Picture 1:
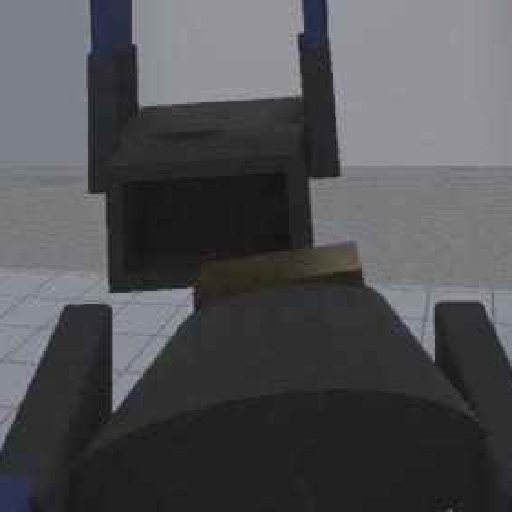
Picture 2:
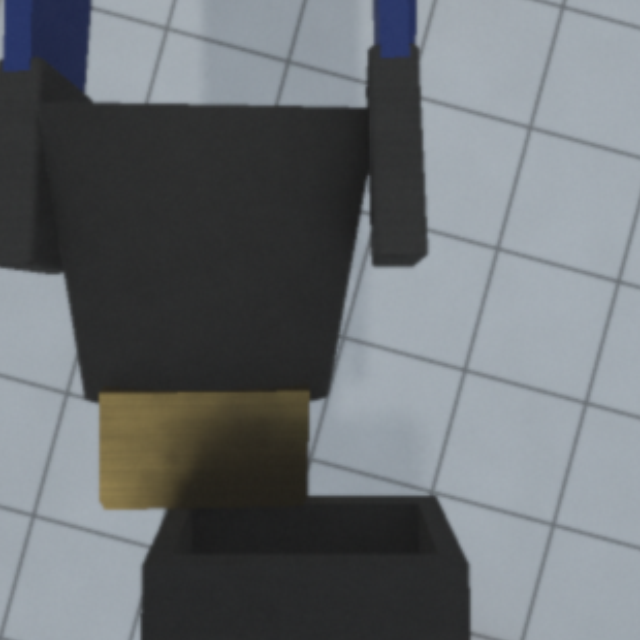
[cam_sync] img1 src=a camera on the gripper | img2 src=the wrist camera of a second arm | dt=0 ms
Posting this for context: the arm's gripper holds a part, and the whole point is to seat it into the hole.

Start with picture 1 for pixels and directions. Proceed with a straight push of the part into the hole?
Not yet. Swing the part's tail end 2° right and 7° away from the camera, pivoting on its tip. Roll it 4° clockwise, as seen from its tail end. Shift the part 17.8 mm left and 9.7 mm towards the camera. Then guide it straight in.
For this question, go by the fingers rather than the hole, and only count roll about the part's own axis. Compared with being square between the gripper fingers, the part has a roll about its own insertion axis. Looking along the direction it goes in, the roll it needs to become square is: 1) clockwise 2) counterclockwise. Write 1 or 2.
1
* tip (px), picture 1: (285, 289)
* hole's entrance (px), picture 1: (205, 222)
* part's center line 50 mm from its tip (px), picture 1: (276, 427)
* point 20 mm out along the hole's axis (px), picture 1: (192, 269)
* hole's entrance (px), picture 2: (305, 526)
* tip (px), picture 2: (207, 486)
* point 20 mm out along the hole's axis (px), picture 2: (305, 383)
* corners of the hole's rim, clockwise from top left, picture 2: (192, 503), (418, 503), (438, 553), (172, 553)
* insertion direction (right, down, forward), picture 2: [0.00, 1.00, -0.07]
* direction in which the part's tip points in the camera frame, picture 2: [-0.02, 1.00, 0.05]
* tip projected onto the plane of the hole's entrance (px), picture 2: (207, 494)
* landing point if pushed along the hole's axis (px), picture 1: (285, 286)
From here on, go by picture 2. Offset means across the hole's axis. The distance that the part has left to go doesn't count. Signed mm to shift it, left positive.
-14.7 mm
